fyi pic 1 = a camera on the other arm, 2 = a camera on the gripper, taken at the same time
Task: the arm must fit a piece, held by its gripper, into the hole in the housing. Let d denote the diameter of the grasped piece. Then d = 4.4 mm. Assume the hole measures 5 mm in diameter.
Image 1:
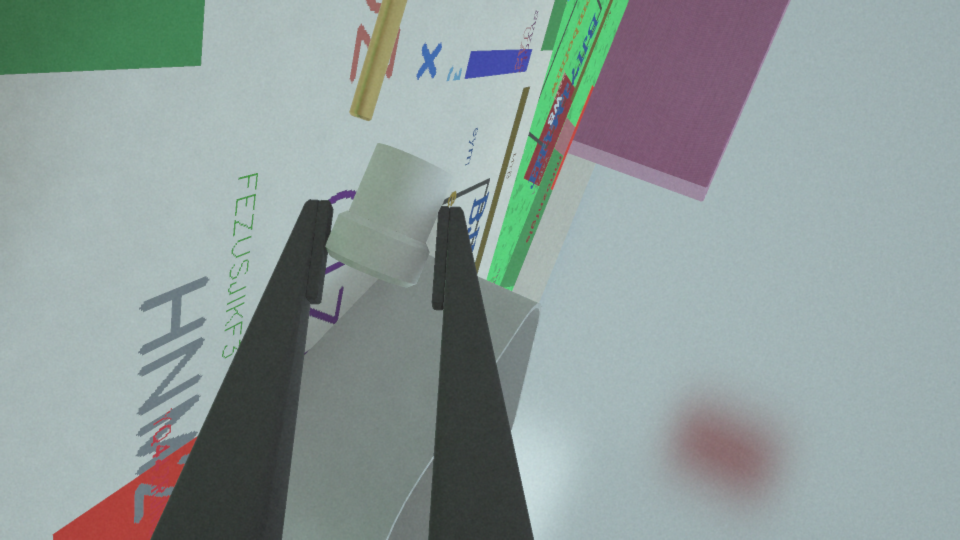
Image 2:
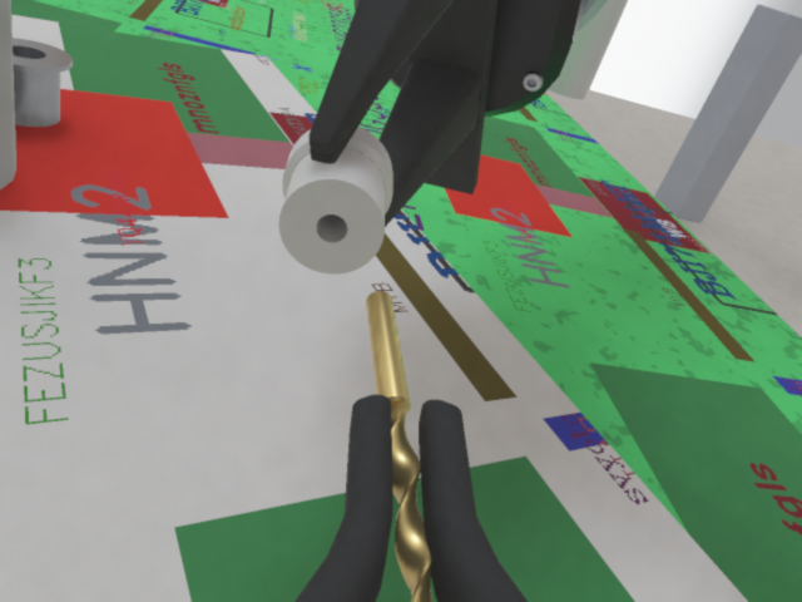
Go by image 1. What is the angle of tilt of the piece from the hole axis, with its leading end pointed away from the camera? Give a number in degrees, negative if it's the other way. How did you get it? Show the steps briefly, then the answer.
Leading end at [359, 118]
20 mm back along its center line: [390, 13]
If it were straight, that would be at [401, 20]
The difference has a component of 2.3 px nearer to the camera
At about 1.56 px/mm, that's 2.3 / 1.56 = 1.5 mm
Its rear end leans asin(1.5 / 20) = 4° that way, so its leading end points further from the camera
Final answer: 4
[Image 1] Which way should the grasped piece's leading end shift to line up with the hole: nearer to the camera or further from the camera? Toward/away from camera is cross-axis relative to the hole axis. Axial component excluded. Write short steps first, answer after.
Image 1: leading end at [359, 118], hole at [415, 160]
Image 2: leading end at [378, 299], hole at [331, 228]
Let g be the gap along the axis, d the offset away from image 1's camera, and s the offset to the right in image 1
s ≈ -13.0 mm
In image 1 it looks 3.0 mm out along the axis: 1.0 g - 0.1 d = 3.0
In image 2 it looks 9.3 mm across the axis (right is positive): -0.92 d - 0.39 s = 9.3
Solving: g = 2.5 mm, d = -4.6 mm
Final answer: Further
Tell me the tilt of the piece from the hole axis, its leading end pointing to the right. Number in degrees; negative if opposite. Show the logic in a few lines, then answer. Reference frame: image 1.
Leading end at [359, 118]
20 mm back along its center line: [390, 13]
If it were straight, that would be at [401, 20]
The difference has a component of 11.6 px to the left
At about 5.53 px/mm, that's 11.6 / 5.53 = 2.1 mm
Its rear end leans asin(2.1 / 20) = 6° that way, so its leading end points to the right
Final answer: 6
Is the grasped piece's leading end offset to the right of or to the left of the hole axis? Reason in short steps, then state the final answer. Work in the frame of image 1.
Leading end at [359, 118], hole at [415, 160]
Gap along the axis ≈ 2.5 mm
Pushed straight in, it lands at [354, 130]
Its miss has a component of 68.2 px to the left
Scale that way ≈ 5.24 px/mm
Offset = 68.2 / 5.24 = 13.0 mm
Final answer: Left
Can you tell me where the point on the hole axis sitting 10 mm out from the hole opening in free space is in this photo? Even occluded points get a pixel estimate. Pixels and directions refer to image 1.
[435, 115]
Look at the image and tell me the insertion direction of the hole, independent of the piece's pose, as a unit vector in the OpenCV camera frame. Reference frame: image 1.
[-0.39, 0.92, 0.02]
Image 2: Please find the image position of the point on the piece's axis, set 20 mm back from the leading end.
[391, 387]
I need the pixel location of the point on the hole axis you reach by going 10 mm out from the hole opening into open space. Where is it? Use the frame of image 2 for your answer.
[327, 259]
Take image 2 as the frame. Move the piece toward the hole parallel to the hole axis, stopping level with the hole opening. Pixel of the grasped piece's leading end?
[379, 291]
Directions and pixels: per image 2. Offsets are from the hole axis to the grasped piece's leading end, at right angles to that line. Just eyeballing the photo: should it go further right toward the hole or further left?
It should go further left.
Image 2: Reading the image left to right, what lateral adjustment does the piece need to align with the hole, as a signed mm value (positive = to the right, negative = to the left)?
-8.4 mm
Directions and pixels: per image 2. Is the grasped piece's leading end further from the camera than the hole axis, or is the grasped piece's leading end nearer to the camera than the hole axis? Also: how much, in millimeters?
11.0 mm further
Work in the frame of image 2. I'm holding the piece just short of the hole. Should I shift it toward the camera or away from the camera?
I should shift it toward the camera.
